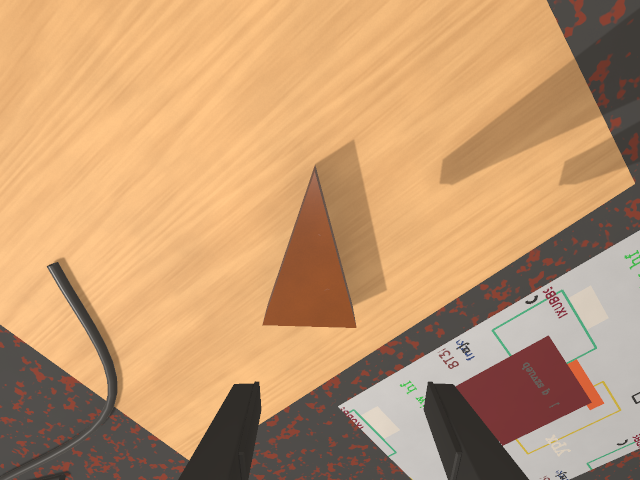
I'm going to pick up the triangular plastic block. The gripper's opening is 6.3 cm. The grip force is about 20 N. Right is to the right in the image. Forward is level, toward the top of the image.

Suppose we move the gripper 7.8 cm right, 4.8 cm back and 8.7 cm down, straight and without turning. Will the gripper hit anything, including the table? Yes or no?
No

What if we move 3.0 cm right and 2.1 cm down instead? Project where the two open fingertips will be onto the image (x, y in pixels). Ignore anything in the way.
(336, 356) and (478, 357)

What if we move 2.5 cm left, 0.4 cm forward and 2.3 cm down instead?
(212, 347) and (355, 348)

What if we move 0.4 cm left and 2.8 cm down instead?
(261, 347) and (398, 347)
